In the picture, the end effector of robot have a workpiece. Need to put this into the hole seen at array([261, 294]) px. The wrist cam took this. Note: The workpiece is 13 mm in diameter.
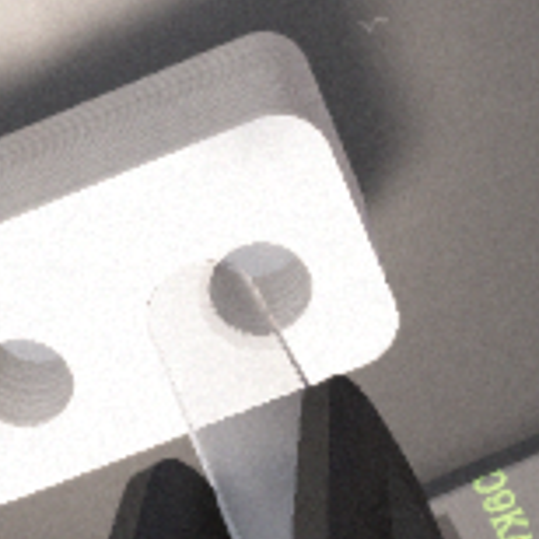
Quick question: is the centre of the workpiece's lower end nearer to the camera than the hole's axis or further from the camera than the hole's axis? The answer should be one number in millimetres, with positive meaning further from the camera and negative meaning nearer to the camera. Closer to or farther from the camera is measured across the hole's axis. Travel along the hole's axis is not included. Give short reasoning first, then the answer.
Tip at (200, 306), hole at (261, 294)
Gap along the axis ≈ 29.2 mm
Pushed straight in, it lands at (199, 207)
Its miss has a component of 90.2 px nearer to the camera
Scale that way ≈ 6.92 px/mm
Offset = 90.2 / 6.92 = 13.0 mm
Answer: -13.0
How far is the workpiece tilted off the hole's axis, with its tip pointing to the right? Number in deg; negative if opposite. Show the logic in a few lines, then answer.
Tip at (200, 306)
30 mm back along its center line: (278, 467)
If it were straight, that would be at (201, 452)
The difference has a component of 75.7 px to the right
At about 10.86 px/mm, that's 75.7 / 10.86 = 7.0 mm
Its back end leans asin(7.0 / 30) = 13° that way, so its tip points to the left
Answer: -13
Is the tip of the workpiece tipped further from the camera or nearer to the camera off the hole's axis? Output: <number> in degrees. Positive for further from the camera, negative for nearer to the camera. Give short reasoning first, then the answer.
Tip at (200, 306)
30 mm back along its center line: (278, 467)
If it were straight, that would be at (201, 452)
The difference has a component of 24.7 px further from the camera
At about 9.15 px/mm, that's 24.7 / 9.15 = 2.7 mm
Its back end leans asin(2.7 / 30) = 5° that way, so its tip points nearer to the camera
Answer: -5
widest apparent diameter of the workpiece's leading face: 105 px
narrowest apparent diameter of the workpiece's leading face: 87 px
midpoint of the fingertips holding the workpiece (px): (295, 476)
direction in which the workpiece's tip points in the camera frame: [-0.31, -0.51, 0.80]
